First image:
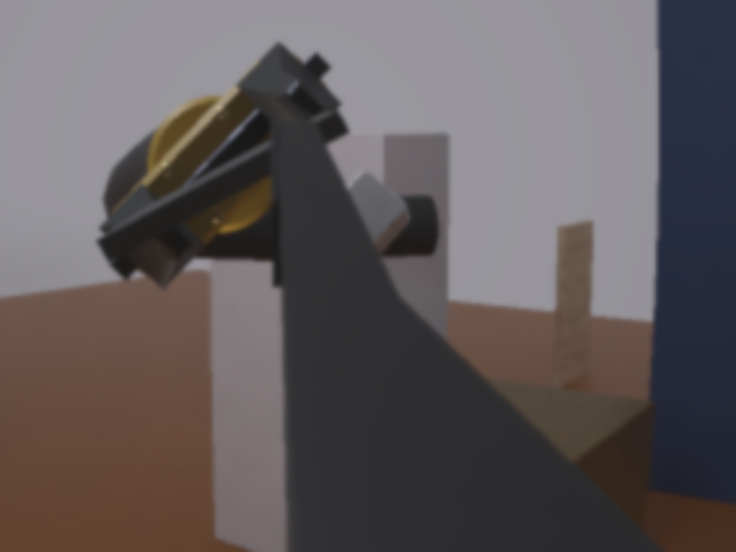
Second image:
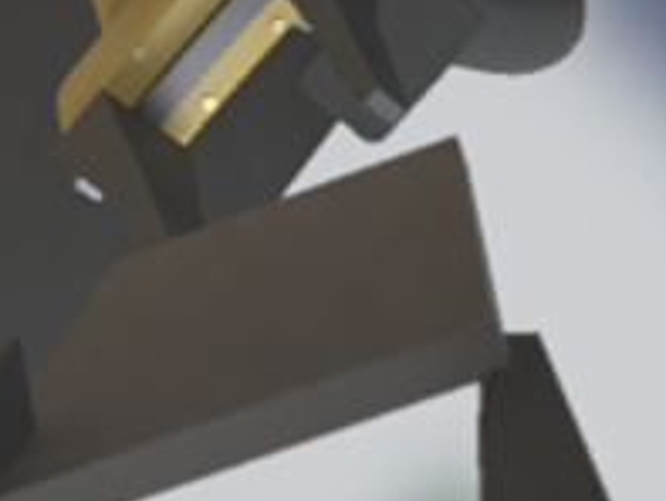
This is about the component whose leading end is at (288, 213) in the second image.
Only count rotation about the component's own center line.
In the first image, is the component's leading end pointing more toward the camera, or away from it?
Toward
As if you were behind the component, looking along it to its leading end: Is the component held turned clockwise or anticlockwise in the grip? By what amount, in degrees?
Anticlockwise, 18 deg
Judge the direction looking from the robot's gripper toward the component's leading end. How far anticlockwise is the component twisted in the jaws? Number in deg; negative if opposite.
18
